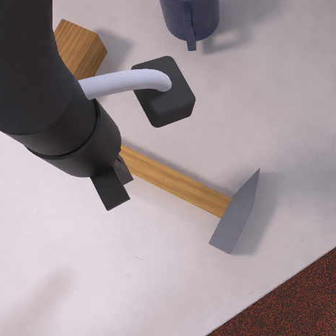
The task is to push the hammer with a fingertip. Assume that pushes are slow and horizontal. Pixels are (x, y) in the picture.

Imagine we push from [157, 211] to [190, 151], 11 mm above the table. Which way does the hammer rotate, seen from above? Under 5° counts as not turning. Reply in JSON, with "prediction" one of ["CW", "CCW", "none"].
{"prediction": "CW"}
